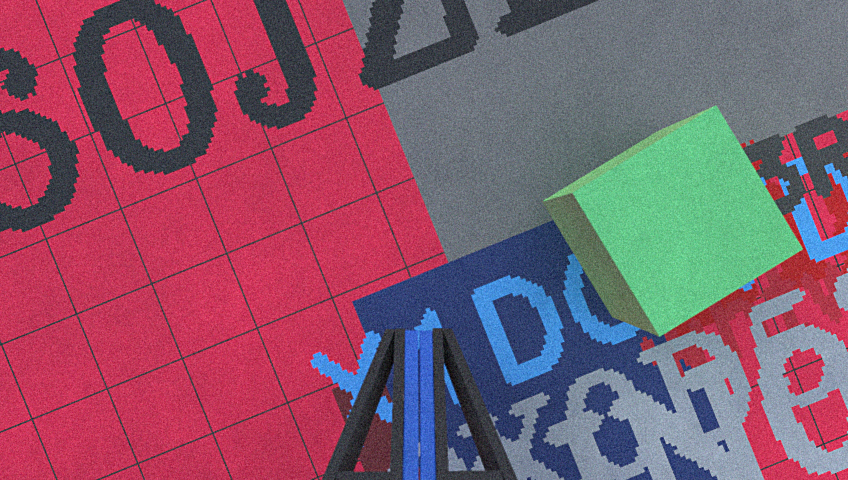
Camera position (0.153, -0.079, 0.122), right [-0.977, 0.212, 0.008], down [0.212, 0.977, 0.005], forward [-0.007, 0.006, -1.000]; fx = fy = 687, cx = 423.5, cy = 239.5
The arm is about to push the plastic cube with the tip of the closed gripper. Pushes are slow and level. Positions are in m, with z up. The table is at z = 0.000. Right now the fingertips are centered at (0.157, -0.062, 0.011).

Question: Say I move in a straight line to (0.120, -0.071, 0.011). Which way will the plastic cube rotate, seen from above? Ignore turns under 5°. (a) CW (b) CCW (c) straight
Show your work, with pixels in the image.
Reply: The push goes from (418, 342) to (626, 240).
In the image, it goes mostly right.
The center of mass is at (658, 222).
The push's line passes through the center of mass.
Pushing right, through the center of mass, slides it with almost no turn.
Answer: c

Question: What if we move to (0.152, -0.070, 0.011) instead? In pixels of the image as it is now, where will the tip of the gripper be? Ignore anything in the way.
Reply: (437, 291)

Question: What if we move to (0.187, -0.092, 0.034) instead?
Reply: (146, 196)

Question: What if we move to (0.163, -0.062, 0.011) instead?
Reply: (381, 354)
